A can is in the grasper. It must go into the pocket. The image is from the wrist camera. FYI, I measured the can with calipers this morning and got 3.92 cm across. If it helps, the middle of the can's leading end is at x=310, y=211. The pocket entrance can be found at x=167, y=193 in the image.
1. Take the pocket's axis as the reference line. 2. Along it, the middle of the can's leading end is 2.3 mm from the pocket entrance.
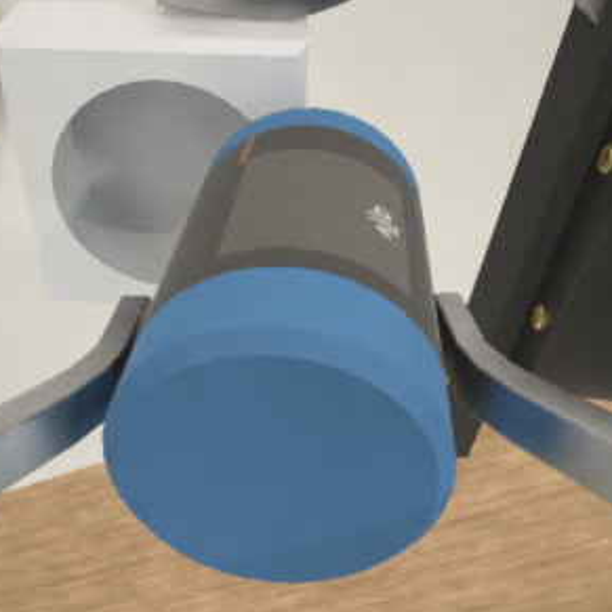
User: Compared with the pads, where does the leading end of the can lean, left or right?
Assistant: Right

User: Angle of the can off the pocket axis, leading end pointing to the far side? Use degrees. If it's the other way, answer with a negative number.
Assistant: 2

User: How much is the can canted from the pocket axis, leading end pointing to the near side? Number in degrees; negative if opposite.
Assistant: -2

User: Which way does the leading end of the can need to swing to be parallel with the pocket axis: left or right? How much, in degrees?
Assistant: 5° left

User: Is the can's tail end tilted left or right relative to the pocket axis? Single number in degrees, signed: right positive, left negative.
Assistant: -5

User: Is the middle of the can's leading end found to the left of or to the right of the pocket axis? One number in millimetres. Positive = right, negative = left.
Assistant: 26.0

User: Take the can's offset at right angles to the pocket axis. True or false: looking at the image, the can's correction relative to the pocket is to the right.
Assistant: False

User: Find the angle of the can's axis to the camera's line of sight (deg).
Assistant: 27

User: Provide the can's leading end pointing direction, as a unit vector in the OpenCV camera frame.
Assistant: [0.09, -0.59, 0.81]

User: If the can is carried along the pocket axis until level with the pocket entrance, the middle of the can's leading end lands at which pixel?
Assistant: x=309, y=205

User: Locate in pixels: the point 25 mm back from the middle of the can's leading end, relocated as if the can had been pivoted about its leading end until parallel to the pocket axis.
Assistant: x=314, y=291
